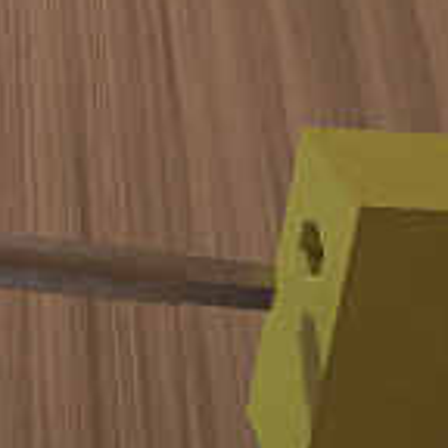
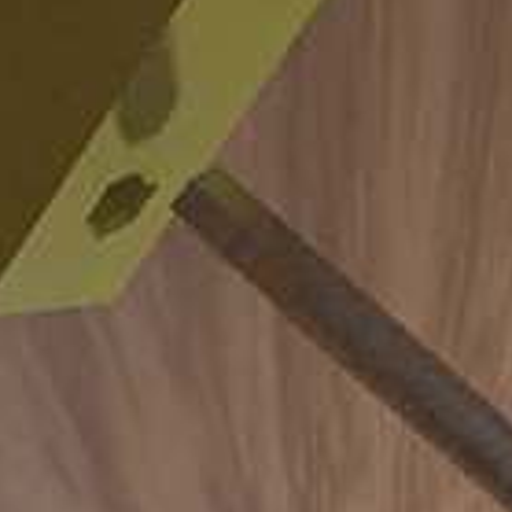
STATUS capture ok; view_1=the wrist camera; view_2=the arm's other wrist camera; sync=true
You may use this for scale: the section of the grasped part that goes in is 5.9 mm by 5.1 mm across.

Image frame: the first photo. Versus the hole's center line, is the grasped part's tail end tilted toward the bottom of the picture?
no
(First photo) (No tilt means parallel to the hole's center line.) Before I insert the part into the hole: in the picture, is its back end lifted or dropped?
Lifted
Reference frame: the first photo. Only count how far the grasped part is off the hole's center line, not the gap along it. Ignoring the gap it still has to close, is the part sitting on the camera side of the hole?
No
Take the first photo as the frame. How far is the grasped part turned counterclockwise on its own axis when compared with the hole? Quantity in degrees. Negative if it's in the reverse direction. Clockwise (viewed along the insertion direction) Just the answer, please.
0
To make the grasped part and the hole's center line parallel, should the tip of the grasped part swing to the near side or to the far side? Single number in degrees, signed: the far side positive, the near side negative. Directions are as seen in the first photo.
1
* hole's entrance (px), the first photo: (310, 251)
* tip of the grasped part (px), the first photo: (269, 286)
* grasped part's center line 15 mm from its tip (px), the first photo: (135, 274)
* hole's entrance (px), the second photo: (121, 204)
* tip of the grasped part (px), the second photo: (194, 190)
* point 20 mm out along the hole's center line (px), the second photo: (332, 384)
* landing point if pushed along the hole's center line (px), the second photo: (155, 156)
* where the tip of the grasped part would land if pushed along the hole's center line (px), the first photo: (302, 288)
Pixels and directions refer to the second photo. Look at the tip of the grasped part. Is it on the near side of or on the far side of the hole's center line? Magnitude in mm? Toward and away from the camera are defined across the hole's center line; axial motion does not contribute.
1.7 mm to the near side
